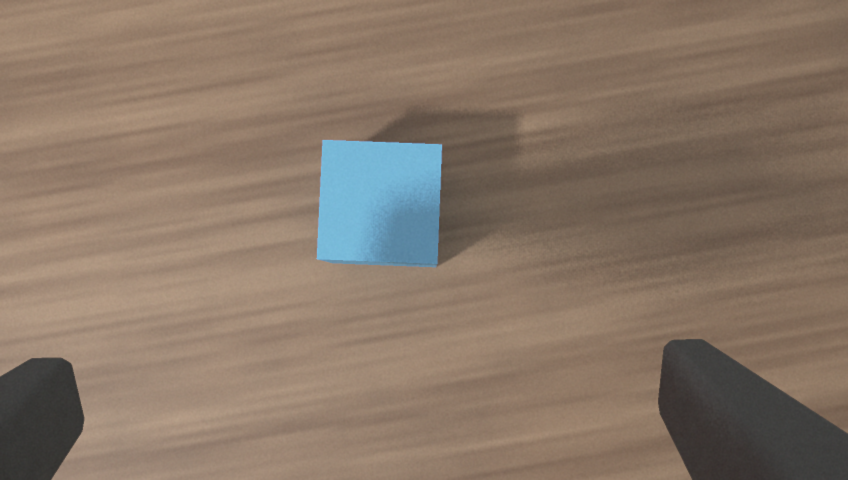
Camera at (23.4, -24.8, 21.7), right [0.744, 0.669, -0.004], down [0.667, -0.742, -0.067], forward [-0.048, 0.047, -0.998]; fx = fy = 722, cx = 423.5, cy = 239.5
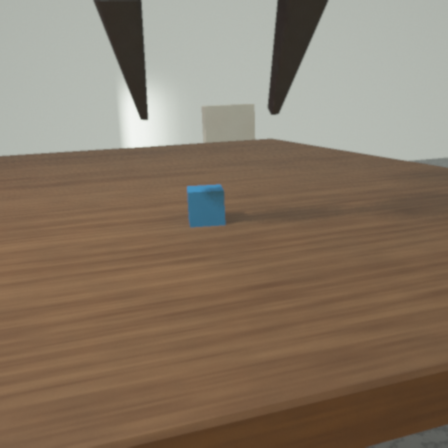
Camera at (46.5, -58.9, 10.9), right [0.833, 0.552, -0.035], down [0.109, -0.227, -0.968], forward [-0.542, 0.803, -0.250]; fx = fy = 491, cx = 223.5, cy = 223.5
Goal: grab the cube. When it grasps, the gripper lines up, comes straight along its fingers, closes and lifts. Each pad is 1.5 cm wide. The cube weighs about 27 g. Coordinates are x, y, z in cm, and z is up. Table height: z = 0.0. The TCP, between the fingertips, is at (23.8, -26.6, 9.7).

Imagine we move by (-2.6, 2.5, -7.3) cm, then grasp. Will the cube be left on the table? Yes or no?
No

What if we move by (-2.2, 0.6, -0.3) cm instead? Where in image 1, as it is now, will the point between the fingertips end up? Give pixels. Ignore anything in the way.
(301, 268)

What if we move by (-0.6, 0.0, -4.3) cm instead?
(364, 340)
